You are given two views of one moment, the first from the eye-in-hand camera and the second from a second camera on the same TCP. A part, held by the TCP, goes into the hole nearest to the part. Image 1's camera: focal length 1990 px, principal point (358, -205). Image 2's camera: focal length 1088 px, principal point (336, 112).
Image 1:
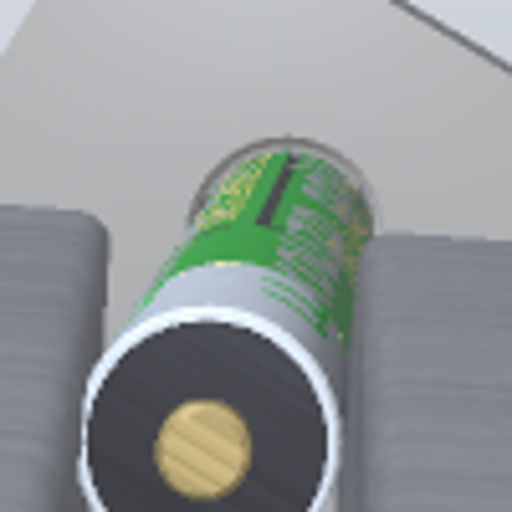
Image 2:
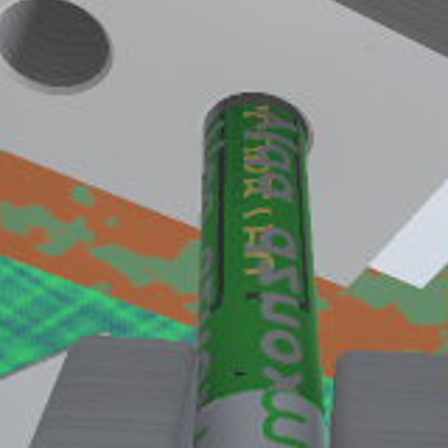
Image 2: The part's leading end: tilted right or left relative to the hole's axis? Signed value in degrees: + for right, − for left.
-5
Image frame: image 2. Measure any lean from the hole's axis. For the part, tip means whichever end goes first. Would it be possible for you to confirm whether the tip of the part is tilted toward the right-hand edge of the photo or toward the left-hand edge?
It is tilted toward the left-hand edge.
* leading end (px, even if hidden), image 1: (286, 237)
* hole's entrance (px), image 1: (285, 237)
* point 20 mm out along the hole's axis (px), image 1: (289, 305)
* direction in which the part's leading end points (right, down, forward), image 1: [0.03, 0.04, 1.00]
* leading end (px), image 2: (254, 140)
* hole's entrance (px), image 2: (255, 136)
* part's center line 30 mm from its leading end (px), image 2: (258, 379)
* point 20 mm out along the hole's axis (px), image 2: (239, 284)
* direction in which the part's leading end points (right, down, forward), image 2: [-0.07, -0.64, 0.76]
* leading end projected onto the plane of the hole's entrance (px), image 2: (254, 136)
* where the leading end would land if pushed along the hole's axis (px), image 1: (286, 236)
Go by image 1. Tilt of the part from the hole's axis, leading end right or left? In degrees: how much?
right, 5°
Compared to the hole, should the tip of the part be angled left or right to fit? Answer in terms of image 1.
Left.
